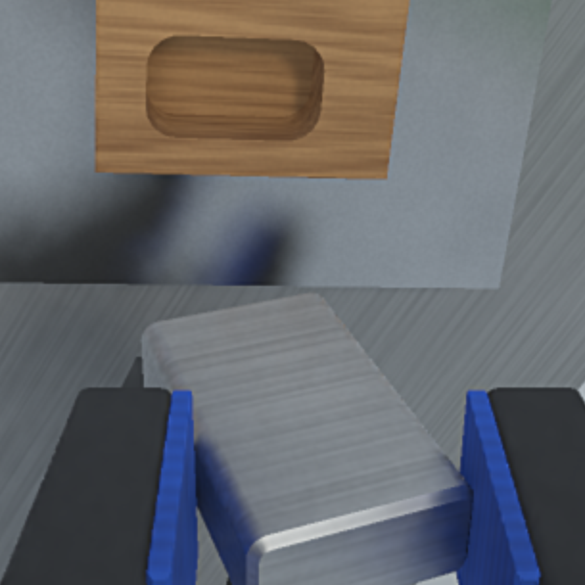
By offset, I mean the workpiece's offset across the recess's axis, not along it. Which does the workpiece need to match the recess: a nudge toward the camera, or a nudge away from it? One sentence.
It needs a nudge toward the camera.
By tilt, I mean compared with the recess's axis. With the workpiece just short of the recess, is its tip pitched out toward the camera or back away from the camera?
Out toward the camera
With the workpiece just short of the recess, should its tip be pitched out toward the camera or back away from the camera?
Back away from the camera
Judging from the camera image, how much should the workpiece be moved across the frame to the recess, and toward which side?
6.8 mm toward the right
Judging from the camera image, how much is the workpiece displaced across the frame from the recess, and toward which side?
6.8 mm toward the left
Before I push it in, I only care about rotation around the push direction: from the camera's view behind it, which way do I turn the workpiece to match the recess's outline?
Clockwise
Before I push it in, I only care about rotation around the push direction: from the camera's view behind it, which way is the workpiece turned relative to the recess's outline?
Counterclockwise
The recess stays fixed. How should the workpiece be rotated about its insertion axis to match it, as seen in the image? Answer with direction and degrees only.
clockwise 5 degrees
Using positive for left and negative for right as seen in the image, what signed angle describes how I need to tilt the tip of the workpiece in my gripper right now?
-13°
